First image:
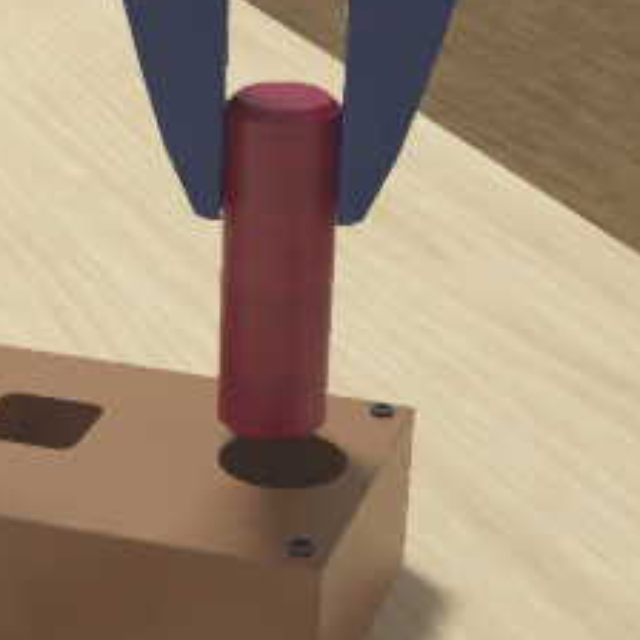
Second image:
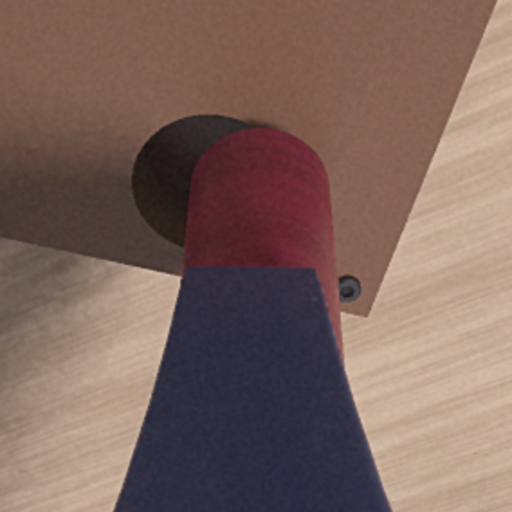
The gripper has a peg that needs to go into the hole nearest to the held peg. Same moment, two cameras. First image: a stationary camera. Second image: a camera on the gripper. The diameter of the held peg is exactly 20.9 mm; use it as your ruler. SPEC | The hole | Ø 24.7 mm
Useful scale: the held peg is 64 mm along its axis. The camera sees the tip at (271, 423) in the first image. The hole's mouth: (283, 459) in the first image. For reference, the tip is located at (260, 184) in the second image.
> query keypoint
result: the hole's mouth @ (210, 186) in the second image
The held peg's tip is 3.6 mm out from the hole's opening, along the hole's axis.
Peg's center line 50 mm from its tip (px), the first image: (281, 171)
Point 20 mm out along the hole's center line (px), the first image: (287, 361)
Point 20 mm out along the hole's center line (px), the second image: (205, 258)
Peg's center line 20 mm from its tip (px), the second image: (259, 257)
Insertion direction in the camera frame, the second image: [0.01, -0.63, 0.78]
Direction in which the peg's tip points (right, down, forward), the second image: [0.01, -0.63, 0.78]
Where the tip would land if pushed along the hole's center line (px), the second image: (260, 172)
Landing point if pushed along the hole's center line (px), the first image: (270, 440)
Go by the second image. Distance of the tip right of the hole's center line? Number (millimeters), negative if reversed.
7.6
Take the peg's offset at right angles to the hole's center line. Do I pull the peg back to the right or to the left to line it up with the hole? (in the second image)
left
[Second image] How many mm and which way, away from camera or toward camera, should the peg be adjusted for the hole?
3.0 mm away from the camera.
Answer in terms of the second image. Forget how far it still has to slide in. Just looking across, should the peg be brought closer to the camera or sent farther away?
farther away
